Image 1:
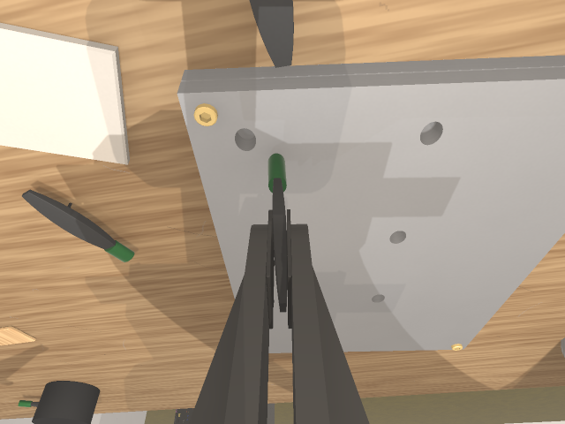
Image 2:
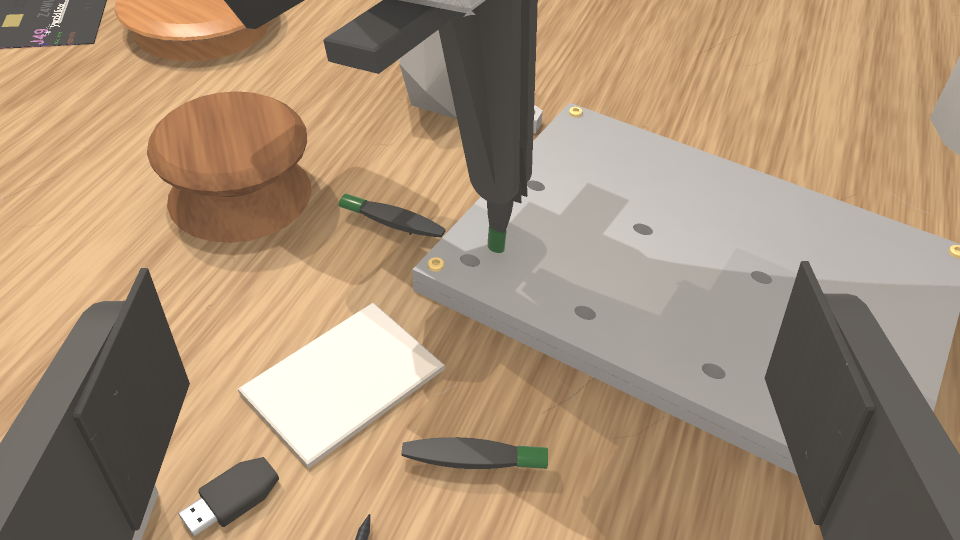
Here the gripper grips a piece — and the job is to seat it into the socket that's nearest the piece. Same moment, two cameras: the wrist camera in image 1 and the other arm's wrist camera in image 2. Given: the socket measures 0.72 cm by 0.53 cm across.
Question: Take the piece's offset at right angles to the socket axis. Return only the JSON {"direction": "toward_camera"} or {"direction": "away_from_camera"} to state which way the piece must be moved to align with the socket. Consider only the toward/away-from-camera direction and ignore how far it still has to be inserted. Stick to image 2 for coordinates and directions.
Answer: {"direction": "toward_camera"}
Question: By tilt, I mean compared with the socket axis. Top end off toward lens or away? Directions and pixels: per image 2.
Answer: away
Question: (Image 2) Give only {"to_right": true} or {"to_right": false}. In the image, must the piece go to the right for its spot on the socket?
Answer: {"to_right": false}
